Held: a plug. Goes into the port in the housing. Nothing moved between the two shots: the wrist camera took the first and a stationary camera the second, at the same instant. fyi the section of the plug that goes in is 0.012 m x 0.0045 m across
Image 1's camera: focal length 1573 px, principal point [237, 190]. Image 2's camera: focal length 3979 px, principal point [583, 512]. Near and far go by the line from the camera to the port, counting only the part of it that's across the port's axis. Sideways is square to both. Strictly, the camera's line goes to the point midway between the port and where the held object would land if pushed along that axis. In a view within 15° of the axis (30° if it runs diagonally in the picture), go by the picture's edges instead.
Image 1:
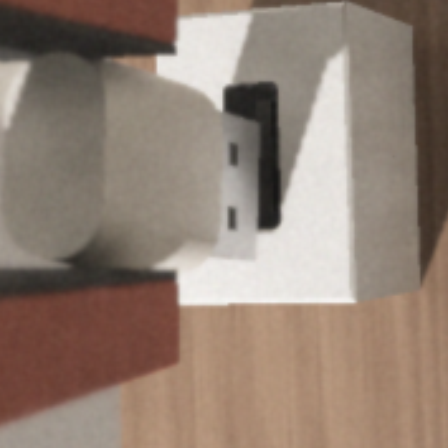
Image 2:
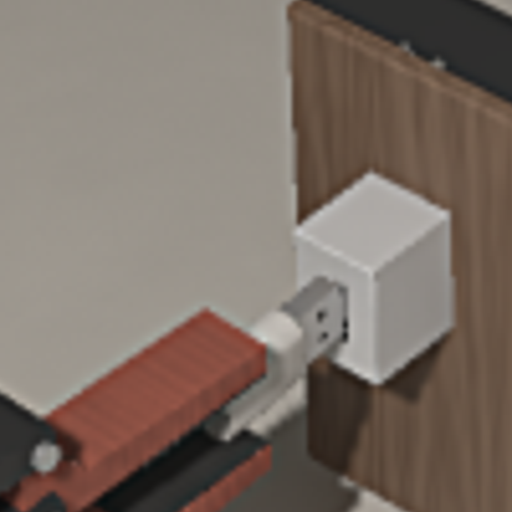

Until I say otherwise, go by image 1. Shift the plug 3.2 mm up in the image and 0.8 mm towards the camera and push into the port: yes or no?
No. Swing the plug's back end 4° down in the image, pivoting on its leading end. Then make that move, and guide it straight in.
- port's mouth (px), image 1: [251, 156]
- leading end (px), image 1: [235, 192]
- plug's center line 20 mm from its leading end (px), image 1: [129, 171]
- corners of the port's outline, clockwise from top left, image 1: [221, 84], [277, 80], [282, 228], [226, 230]
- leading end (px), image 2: [333, 301]
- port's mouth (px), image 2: [335, 308]
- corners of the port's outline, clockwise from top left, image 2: [322, 274], [345, 286], [347, 343], [324, 330]
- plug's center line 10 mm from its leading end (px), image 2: [295, 335]
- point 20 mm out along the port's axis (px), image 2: [256, 368]
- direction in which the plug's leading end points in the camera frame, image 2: [0.61, -0.59, 0.53]
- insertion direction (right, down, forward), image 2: [0.62, -0.53, 0.57]
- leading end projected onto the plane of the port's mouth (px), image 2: [339, 297]
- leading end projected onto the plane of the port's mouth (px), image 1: [241, 192]
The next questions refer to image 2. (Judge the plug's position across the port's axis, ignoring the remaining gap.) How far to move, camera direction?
3.1 mm away from the camera.
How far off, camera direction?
3.1 mm too close to the camera.
